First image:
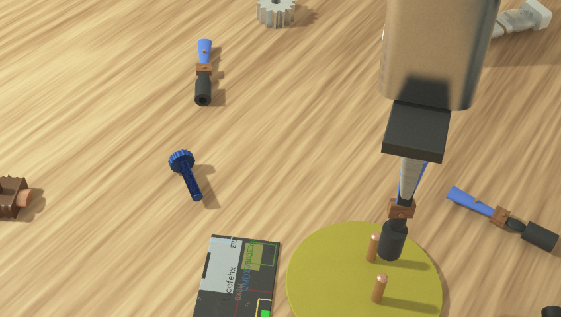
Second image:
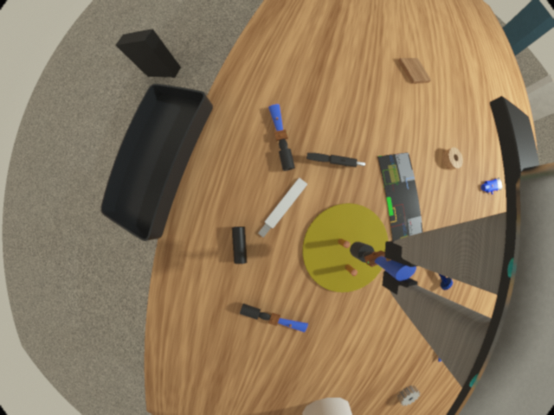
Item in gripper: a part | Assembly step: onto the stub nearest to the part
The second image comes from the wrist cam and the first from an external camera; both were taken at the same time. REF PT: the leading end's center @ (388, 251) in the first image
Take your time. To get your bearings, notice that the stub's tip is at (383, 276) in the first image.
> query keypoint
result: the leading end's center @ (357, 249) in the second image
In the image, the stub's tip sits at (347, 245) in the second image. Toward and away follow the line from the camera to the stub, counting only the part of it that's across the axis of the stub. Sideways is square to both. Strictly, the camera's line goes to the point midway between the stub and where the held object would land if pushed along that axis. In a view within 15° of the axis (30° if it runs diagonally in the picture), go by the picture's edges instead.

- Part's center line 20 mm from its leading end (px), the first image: (394, 231)
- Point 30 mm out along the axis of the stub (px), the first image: (391, 248)
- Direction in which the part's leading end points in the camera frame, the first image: [-0.03, 0.67, 0.75]
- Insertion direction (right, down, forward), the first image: [-0.05, 0.67, 0.74]
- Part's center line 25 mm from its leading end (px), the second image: (368, 254)
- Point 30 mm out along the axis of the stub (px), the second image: (357, 250)
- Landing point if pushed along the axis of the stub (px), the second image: (348, 245)
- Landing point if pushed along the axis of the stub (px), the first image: (381, 275)
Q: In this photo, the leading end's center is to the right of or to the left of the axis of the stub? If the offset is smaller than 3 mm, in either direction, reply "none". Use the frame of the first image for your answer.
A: none
